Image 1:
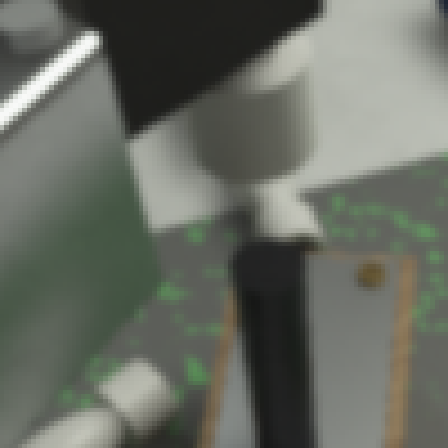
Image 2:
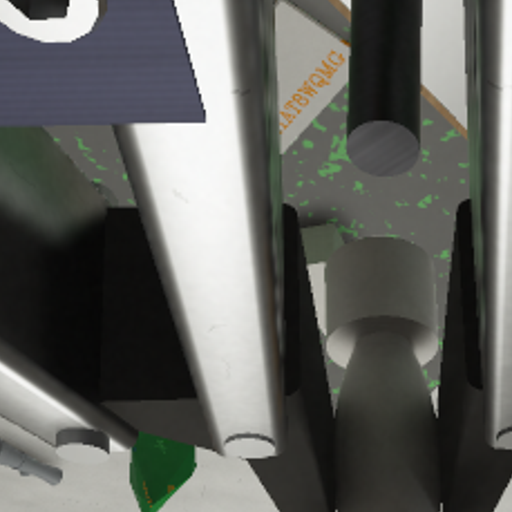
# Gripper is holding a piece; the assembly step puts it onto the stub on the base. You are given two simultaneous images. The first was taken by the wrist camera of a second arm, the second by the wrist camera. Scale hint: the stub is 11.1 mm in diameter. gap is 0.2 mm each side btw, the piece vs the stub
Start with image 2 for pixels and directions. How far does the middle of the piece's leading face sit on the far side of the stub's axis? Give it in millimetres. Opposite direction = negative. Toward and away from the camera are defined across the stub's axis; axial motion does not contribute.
+0.1
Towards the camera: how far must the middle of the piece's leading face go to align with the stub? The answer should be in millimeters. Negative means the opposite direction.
+0.1
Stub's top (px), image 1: [267, 265]
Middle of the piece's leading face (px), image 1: [255, 145]
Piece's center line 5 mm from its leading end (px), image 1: [250, 109]
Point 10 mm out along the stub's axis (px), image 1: [262, 209]
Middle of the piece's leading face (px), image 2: [379, 270]
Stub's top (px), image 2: [382, 149]
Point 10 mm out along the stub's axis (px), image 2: [381, 208]
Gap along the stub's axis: 20.3 mm
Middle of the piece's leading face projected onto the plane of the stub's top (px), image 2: [382, 150]
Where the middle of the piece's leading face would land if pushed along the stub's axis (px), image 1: [268, 264]
